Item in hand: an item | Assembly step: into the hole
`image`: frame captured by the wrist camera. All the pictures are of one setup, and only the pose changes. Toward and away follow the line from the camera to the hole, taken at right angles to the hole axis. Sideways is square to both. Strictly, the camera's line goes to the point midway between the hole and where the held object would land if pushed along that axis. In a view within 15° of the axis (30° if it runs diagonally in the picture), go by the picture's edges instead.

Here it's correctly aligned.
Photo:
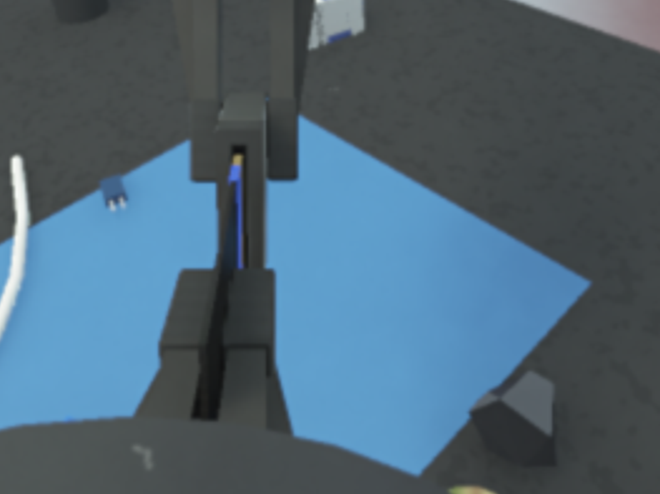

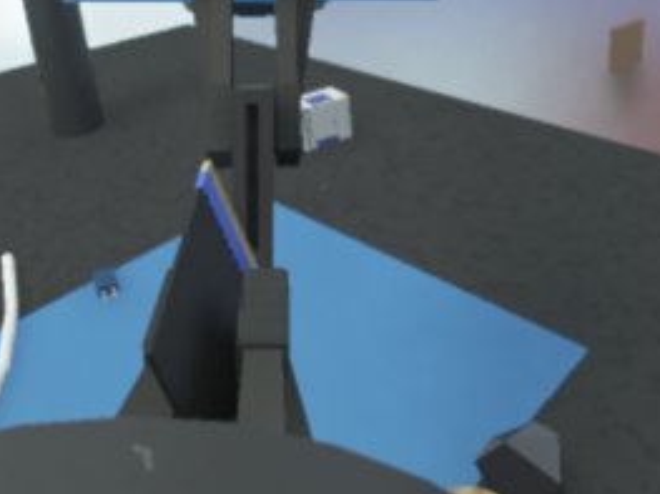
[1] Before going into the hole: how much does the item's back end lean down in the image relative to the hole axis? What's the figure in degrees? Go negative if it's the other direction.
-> +13
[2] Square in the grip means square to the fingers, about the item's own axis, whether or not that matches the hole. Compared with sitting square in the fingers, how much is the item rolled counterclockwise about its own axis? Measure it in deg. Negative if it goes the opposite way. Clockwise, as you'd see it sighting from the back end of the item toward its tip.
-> +22
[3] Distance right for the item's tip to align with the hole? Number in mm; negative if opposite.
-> +1.8
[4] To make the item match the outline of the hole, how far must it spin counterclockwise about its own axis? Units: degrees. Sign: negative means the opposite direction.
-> -22
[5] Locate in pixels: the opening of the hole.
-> (253, 179)
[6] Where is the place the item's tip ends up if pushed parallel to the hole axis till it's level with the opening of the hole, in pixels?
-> (243, 212)

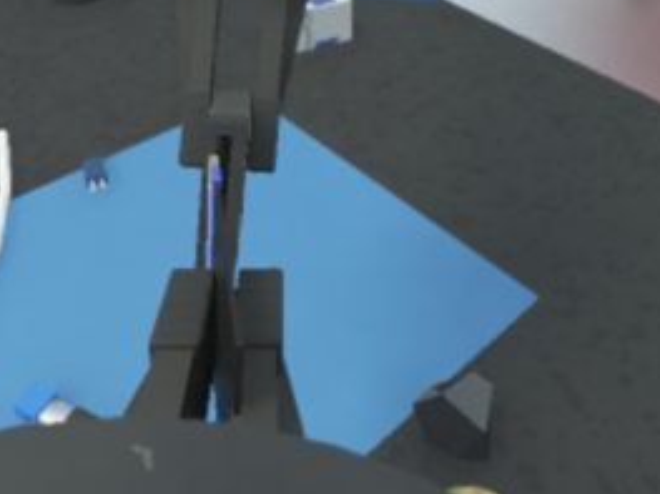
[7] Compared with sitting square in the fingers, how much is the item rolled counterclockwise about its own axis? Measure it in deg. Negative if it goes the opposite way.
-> -3
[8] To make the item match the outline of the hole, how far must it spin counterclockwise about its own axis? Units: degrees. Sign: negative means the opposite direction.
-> -3
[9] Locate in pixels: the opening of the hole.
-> (219, 207)
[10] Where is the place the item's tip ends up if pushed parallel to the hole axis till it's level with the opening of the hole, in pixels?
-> (221, 190)

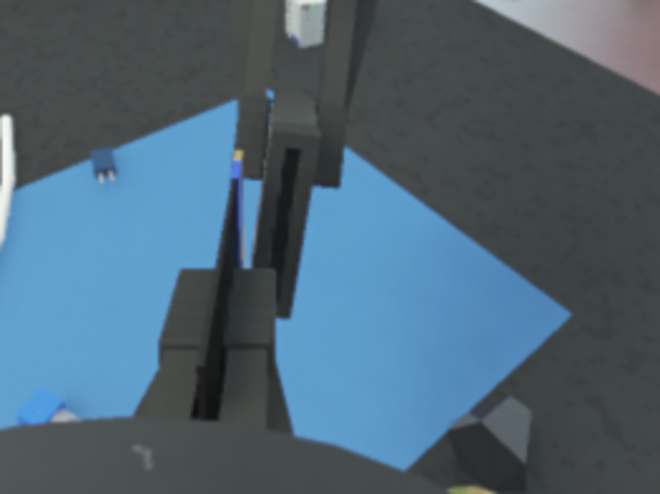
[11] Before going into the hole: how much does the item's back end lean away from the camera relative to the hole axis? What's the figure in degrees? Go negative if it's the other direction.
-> +3
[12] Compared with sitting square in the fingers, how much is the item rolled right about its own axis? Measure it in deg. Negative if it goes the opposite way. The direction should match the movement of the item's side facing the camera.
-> 0
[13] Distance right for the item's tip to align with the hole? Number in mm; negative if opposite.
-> +6.9
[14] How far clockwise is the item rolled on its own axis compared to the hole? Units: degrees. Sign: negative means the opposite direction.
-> -8
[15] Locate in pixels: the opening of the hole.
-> (281, 229)
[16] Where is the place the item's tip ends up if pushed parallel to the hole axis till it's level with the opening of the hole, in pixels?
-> (240, 224)

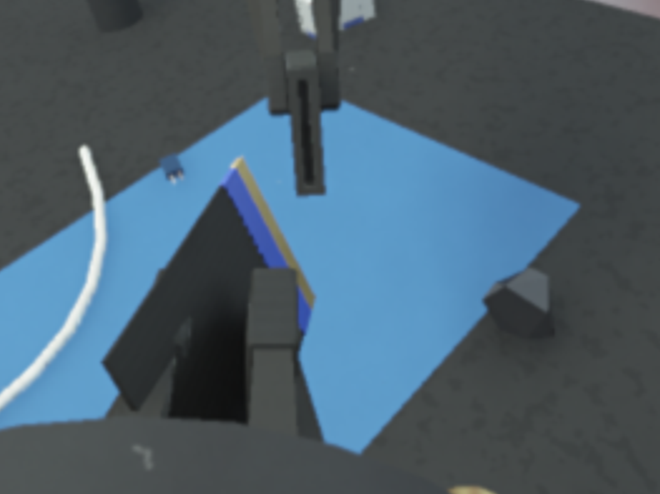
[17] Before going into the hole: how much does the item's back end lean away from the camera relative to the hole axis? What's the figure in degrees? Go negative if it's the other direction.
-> +2
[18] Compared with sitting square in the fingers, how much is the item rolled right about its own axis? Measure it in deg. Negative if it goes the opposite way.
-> -27
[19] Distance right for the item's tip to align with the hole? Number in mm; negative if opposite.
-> +6.9
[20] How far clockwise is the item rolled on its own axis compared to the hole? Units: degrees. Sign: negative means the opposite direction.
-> -22
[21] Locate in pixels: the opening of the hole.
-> (306, 134)
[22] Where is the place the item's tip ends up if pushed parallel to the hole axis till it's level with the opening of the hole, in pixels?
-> (279, 117)

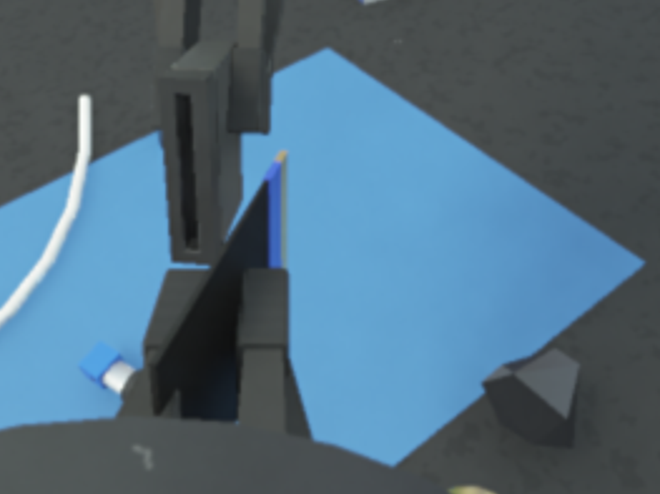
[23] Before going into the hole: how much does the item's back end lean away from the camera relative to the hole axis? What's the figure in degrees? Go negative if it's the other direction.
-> +2
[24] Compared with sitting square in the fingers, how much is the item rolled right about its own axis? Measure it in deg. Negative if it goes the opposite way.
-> 0
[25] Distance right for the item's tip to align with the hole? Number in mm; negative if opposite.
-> -18.3
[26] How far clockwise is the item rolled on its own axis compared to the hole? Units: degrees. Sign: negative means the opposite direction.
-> 0
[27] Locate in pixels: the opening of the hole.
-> (187, 176)
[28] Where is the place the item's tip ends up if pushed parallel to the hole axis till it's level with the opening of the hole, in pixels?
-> (285, 221)

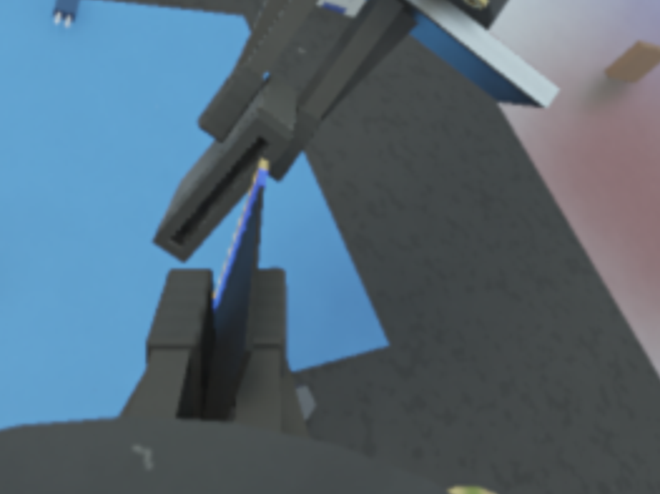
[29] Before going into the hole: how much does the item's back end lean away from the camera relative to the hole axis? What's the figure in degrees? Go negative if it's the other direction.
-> -8
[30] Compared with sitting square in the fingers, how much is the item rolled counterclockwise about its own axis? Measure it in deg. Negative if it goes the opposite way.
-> -18
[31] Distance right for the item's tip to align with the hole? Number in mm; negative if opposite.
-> -5.5
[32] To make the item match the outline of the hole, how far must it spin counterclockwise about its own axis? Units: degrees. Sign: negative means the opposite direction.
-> -20
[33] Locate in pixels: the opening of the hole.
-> (218, 194)
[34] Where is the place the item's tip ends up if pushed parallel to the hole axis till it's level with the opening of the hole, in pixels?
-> (249, 192)

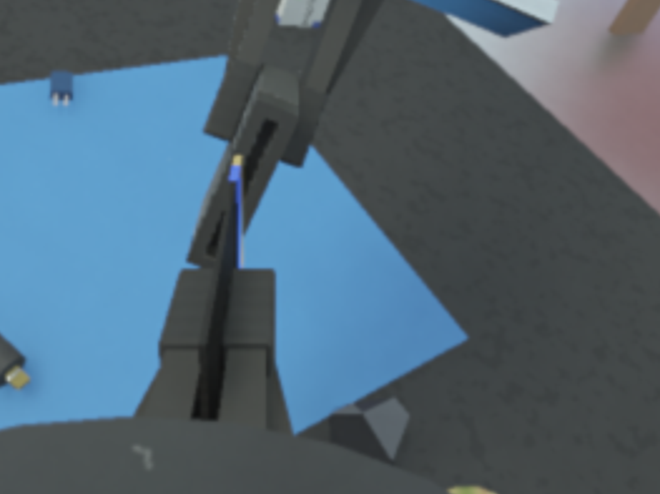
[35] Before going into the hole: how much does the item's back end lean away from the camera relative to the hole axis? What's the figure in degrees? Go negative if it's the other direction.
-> -3
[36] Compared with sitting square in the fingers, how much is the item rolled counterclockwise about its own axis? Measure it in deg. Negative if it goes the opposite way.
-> 0
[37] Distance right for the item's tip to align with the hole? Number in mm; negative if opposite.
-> -1.0
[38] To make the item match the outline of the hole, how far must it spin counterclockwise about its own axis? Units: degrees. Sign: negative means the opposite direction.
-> -23
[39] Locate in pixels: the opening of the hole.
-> (240, 192)
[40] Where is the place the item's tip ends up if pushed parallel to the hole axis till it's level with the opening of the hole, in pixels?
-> (243, 209)
